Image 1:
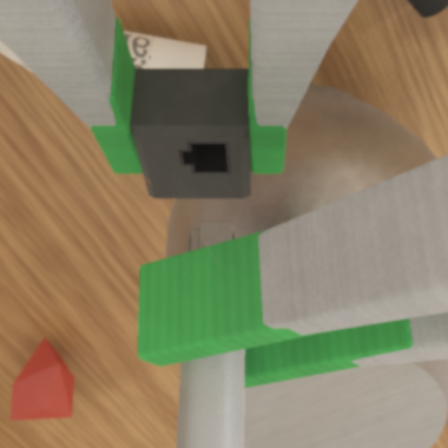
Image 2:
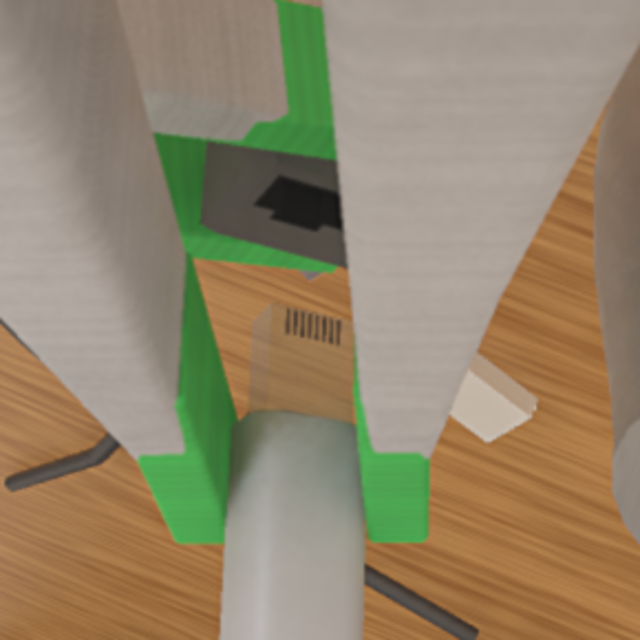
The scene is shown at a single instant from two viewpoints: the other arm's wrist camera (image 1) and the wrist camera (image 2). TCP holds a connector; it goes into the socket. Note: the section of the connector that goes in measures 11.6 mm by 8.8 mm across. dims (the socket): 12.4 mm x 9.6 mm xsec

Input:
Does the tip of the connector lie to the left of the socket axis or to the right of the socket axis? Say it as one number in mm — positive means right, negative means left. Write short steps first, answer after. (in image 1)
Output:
Tip at x=217, y=233, socket at x=209, y=158
Gap along the axis ≈ 18.7 mm
Pushed straight in, it lands at x=219, y=154
Its miss has a component of 9.7 px right
Scale that way ≈ 4.61 px/mm
Offset = 9.7 / 4.61 = 2.1 mm
Answer: +2.1

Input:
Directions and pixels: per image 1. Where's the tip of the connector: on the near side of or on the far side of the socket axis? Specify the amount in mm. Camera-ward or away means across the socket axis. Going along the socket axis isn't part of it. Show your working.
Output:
Image 1: tip at x=217, y=233, socket at x=209, y=158
Image 2: tip at x=303, y=320, socket at x=313, y=203
Let g be the gap along the axis, d the offset away from image 1's camera, and s the offset to the right in image 1
s ≈ 2.1 mm
In image 1 it looks 15.3 mm out along the axis: 0.87 g + 0.5 d = 15.3
In image 2 it looks -0.5 mm across the axis (right is positive): 0.89 d + 0.46 s = -0.5
Solving: g = 18.5 mm, d = -1.6 mm
Answer: 1.6 mm to the near side
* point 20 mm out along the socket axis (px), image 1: x=206, y=242
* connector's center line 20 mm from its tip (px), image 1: x=214, y=329
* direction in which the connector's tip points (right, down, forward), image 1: [0.00, -0.88, 0.48]
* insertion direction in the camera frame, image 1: [0.00, -0.87, 0.49]
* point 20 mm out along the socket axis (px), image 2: x=306, y=339
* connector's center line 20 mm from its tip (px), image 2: x=298, y=466
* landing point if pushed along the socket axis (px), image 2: x=309, y=193
